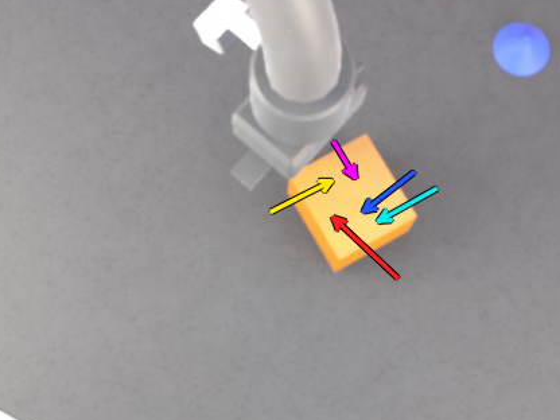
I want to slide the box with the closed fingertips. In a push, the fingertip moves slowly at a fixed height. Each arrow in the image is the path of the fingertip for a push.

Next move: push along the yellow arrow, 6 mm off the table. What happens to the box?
It slides, and turns clockwise by about 45° (seen from above).
